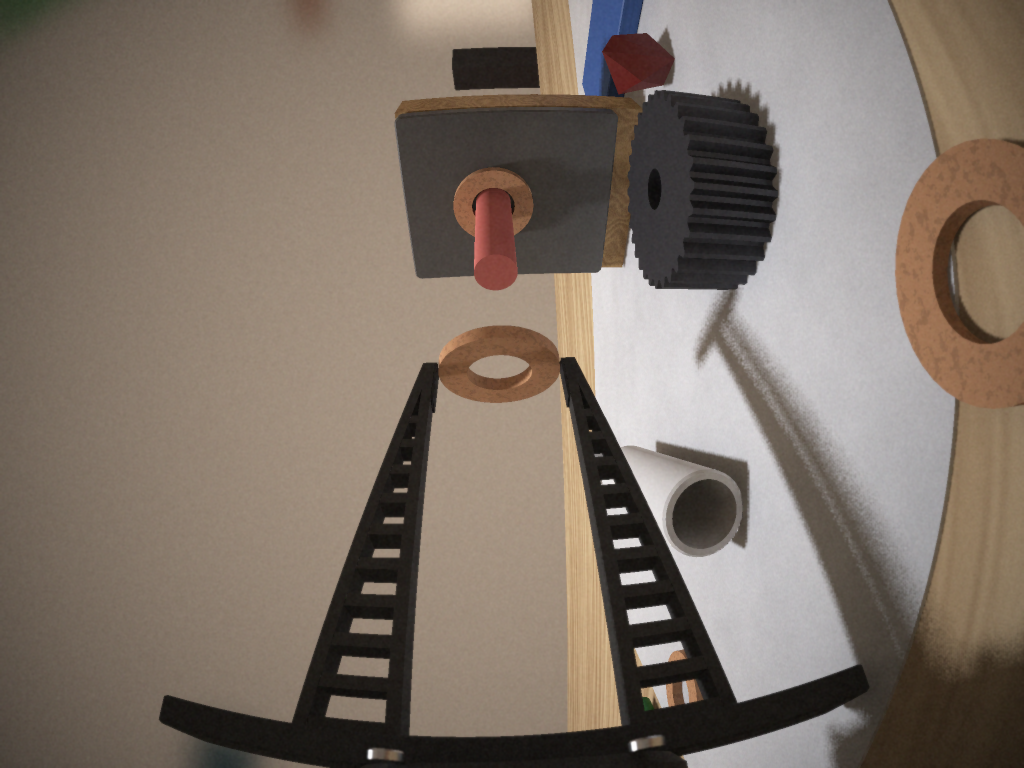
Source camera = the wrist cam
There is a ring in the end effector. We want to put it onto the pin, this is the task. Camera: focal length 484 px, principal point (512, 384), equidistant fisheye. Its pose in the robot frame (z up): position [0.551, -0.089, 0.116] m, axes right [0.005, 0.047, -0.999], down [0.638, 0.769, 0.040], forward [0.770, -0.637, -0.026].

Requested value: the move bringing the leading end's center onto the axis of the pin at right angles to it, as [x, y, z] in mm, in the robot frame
[-3.1, -0.2, -0.1]

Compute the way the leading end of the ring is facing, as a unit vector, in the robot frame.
[-0.15, -0.99, 0.00]

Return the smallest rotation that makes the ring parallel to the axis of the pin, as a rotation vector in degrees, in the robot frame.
[0, 0, 12]

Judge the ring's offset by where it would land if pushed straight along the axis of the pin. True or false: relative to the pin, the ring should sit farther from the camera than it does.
False

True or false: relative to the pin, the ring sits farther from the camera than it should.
True

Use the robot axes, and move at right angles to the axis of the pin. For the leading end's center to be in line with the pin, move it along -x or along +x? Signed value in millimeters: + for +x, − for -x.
-3.1

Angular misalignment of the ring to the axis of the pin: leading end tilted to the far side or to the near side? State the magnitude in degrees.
Near side, 12°

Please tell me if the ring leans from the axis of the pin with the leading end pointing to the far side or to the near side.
Near side

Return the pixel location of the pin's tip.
(495, 272)

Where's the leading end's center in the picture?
(499, 361)

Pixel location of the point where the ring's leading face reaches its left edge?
(439, 364)

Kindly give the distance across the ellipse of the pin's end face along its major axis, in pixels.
44 px

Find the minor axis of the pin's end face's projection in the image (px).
36 px

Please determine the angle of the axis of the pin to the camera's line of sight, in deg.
34°

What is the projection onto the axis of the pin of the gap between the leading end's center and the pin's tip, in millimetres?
43.8 mm

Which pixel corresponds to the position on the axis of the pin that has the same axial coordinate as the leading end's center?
(498, 354)

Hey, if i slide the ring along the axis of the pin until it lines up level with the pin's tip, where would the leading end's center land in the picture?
(495, 279)
